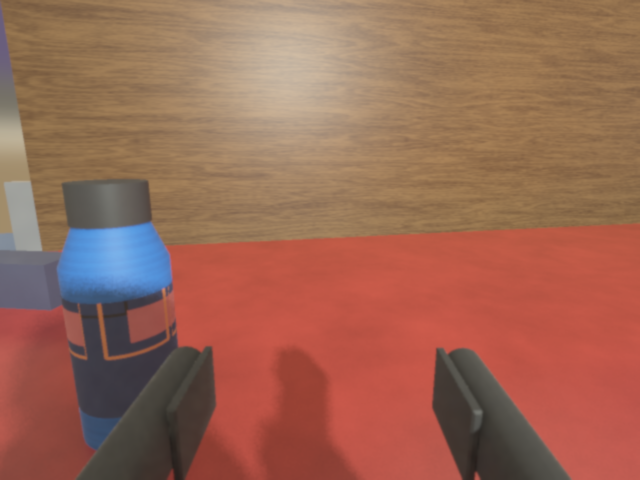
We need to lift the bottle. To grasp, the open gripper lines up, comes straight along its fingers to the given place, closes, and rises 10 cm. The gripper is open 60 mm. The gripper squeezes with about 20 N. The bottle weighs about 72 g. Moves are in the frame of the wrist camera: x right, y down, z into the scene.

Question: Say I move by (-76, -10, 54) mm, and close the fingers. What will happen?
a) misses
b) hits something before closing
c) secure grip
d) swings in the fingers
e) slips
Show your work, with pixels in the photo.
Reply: Open fingertips: (67, 305) and (211, 306)
Their height above the table: 48 mm
Way in: clear.
The fingers overlap it by 26 mm from their tips.
Width at the pads: 38 mm
Once gripped, the pads press on it head-on.
Weight: about 72 g
Center of mass: (124, 320)
The pads can hold that.
Answer: c

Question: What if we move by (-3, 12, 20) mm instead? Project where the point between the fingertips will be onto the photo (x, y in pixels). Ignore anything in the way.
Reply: (314, 392)

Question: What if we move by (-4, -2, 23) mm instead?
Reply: (310, 346)

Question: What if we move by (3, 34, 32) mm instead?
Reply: (332, 439)

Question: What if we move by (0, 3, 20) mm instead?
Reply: (323, 364)
